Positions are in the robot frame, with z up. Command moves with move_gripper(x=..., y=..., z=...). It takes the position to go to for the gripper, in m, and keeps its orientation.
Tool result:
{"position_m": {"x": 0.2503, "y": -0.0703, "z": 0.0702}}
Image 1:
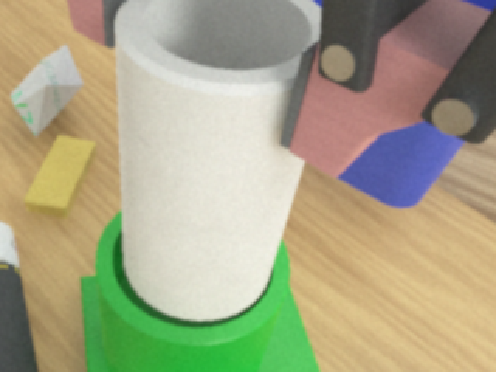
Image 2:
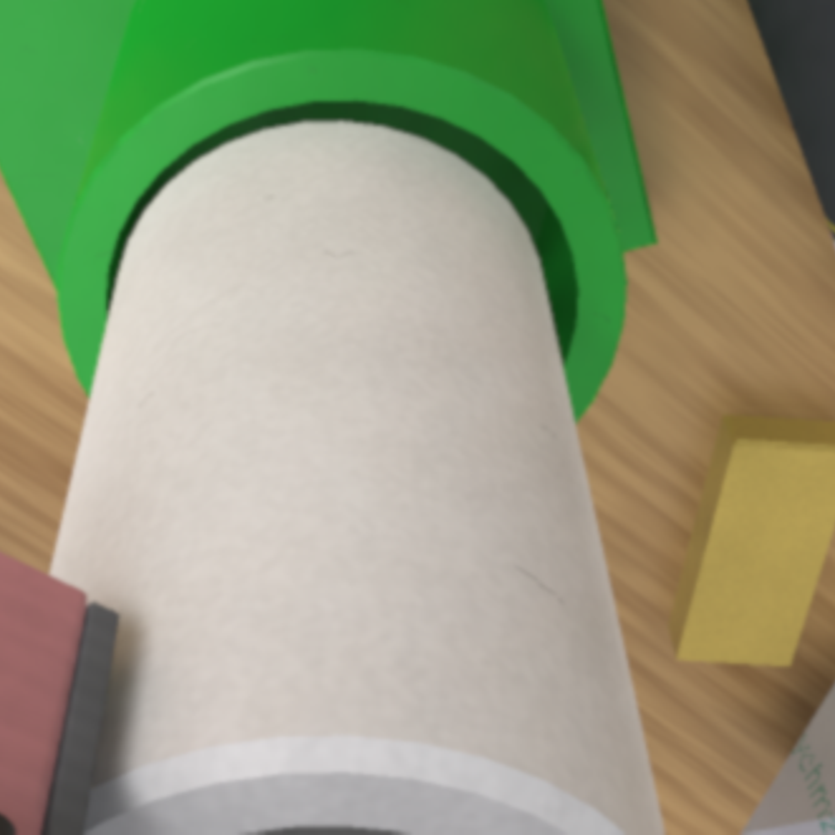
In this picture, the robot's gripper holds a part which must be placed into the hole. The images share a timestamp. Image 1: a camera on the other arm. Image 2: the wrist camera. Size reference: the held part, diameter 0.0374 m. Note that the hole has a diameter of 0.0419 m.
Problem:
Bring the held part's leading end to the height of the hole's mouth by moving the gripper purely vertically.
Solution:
move_gripper(x=0.2503, y=-0.0703, z=0.0687)
